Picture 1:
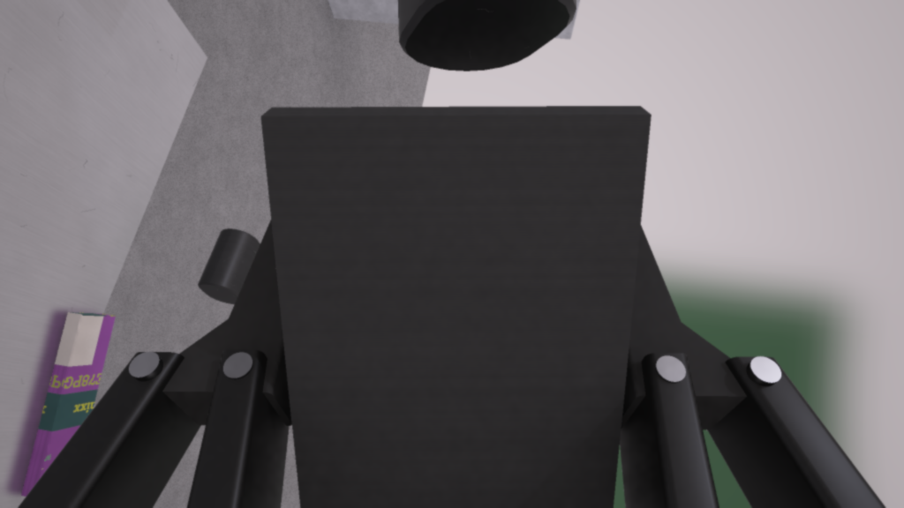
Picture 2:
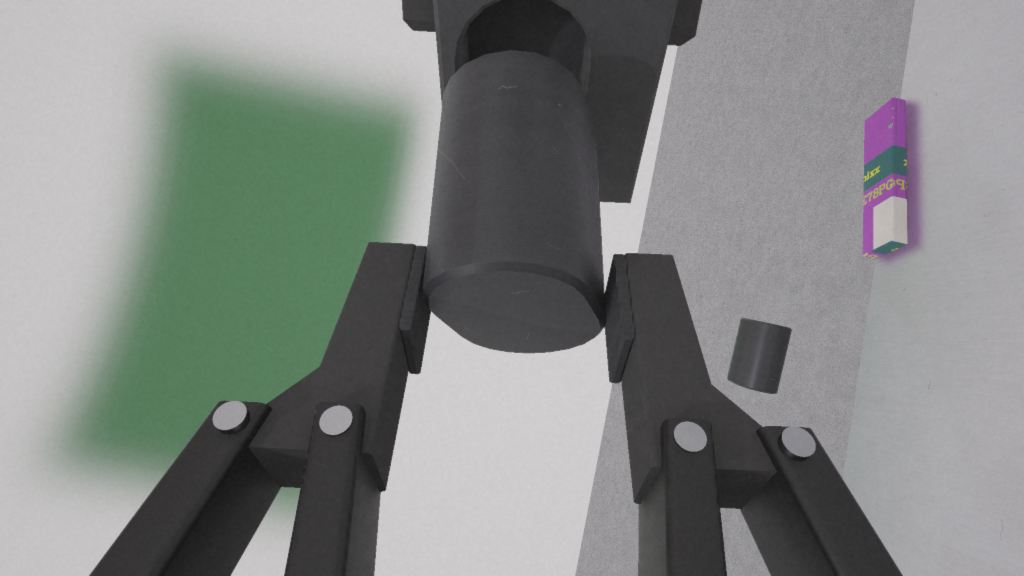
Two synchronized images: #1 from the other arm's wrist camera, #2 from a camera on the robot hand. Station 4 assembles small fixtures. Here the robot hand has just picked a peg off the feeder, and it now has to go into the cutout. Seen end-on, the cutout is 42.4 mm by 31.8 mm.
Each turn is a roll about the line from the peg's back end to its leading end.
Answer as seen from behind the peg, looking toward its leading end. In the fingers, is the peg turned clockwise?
No
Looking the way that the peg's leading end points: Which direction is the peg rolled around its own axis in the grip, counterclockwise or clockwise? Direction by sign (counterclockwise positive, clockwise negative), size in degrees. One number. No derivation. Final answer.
21
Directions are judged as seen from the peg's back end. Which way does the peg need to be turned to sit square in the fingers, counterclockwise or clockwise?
Clockwise
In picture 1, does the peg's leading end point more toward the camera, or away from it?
Toward
